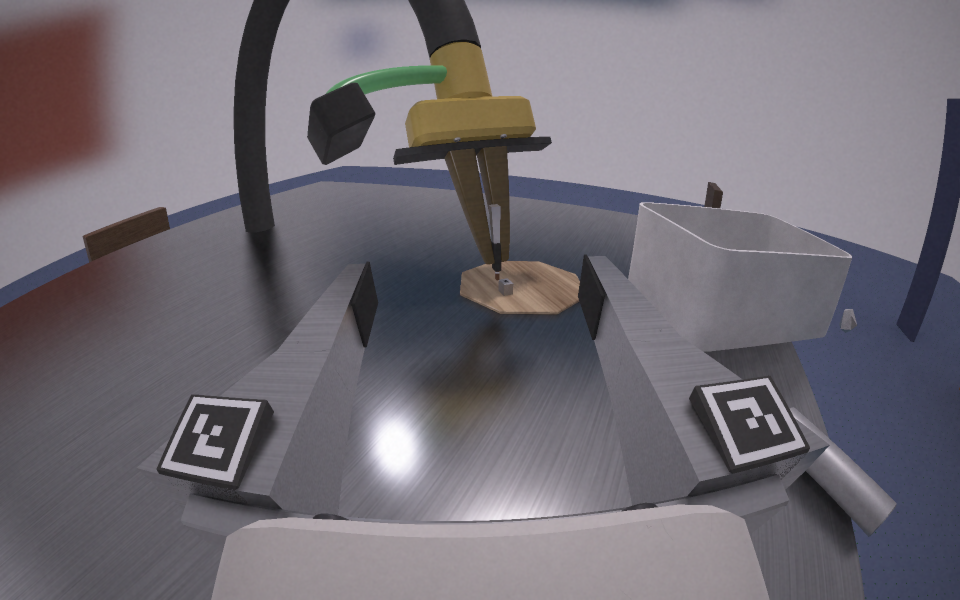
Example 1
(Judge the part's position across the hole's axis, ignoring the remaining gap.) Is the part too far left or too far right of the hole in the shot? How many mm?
Left, 6 mm
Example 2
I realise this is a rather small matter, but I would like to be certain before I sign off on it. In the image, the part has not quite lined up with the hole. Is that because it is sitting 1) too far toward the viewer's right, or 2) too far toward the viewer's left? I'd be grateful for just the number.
2
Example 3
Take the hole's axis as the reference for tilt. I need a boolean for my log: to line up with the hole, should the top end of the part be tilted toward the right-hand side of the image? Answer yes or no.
yes
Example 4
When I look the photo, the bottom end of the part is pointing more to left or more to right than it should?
right
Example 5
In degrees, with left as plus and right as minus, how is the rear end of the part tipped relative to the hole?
+4°
